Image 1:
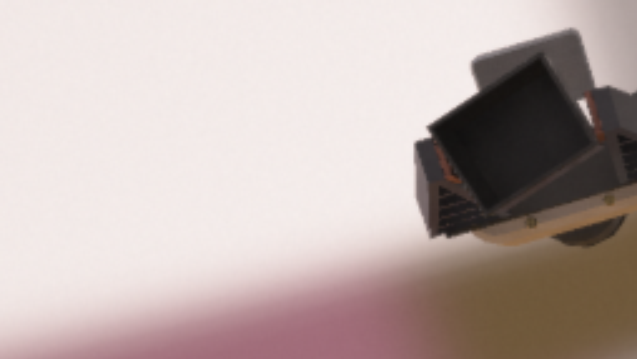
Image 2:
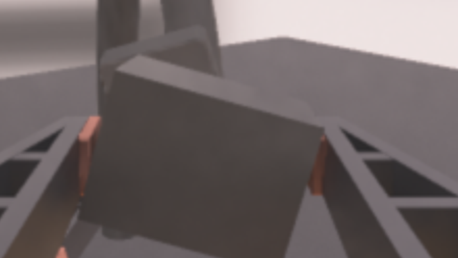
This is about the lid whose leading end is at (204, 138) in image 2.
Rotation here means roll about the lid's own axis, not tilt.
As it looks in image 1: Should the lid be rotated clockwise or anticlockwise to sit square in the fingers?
Clockwise

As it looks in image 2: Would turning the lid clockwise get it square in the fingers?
No

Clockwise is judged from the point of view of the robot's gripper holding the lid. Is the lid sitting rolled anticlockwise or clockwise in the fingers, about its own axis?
Clockwise

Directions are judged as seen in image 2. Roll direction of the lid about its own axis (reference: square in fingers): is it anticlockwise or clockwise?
Clockwise
